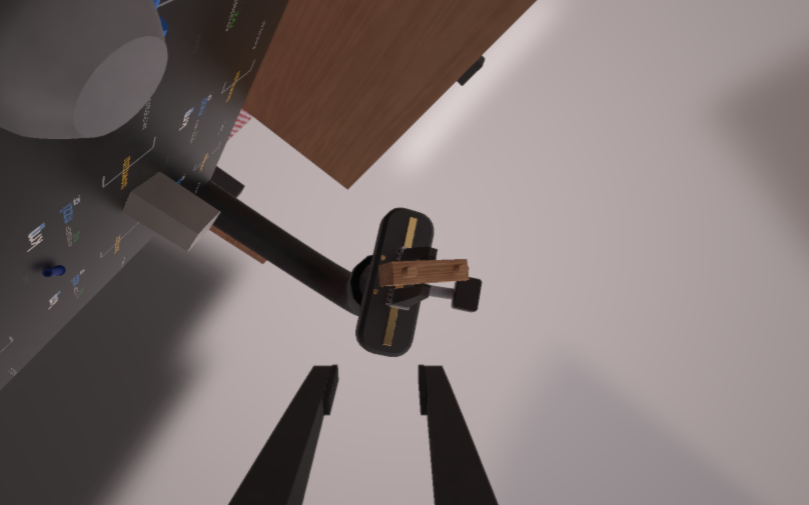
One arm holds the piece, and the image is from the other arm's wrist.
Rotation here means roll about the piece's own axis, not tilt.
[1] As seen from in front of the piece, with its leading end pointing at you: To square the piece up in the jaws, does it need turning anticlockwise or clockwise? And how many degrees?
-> Clockwise, 17°
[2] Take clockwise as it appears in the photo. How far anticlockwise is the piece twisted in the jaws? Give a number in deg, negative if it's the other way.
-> 17
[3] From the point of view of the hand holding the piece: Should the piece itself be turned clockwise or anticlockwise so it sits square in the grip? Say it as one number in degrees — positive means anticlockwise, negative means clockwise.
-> 17
